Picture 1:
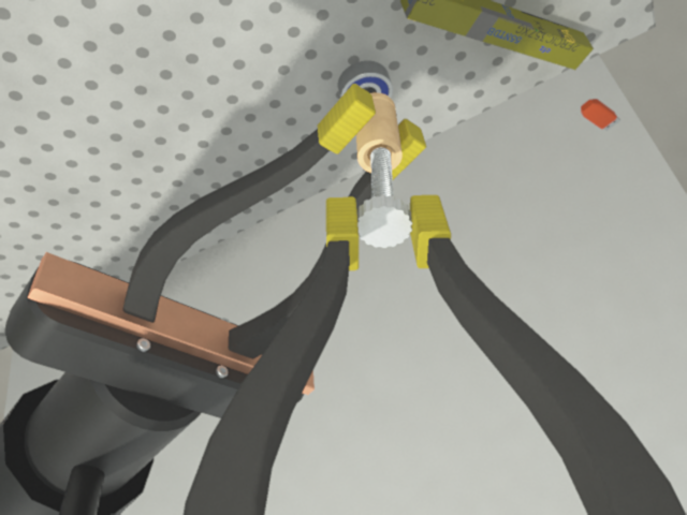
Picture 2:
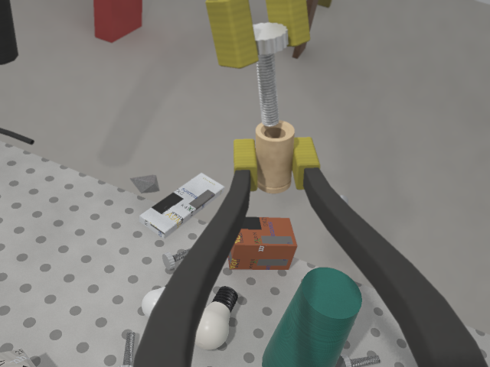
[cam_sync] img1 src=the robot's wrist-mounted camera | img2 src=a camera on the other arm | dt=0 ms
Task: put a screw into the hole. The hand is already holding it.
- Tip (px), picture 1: (380, 155)
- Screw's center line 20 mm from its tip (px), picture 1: (382, 199)
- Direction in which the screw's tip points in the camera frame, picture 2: [0.10, 0.78, 0.61]
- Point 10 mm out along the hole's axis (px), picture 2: (275, 104)
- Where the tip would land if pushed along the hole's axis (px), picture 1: (380, 150)
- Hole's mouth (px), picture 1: (379, 156)
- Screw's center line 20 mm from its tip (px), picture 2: (266, 67)

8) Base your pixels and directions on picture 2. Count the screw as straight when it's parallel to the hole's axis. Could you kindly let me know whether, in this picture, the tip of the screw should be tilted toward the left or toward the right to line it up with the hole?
The tip should be tilted toward the left.

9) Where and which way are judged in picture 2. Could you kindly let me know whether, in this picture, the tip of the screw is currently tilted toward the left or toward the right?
The tip is tilted toward the right.

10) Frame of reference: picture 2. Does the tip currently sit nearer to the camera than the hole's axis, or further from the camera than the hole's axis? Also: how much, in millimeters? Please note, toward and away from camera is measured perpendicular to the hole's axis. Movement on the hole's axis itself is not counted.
1.7 mm further

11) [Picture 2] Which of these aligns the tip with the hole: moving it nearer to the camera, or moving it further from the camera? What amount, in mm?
1.7 mm nearer
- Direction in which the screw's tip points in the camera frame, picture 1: [0.01, -0.70, 0.72]
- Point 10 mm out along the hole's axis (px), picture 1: (382, 179)
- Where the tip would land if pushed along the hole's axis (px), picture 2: (270, 127)
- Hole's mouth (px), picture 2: (275, 130)
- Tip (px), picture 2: (270, 122)

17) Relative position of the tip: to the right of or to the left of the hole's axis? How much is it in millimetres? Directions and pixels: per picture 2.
1.6 mm left
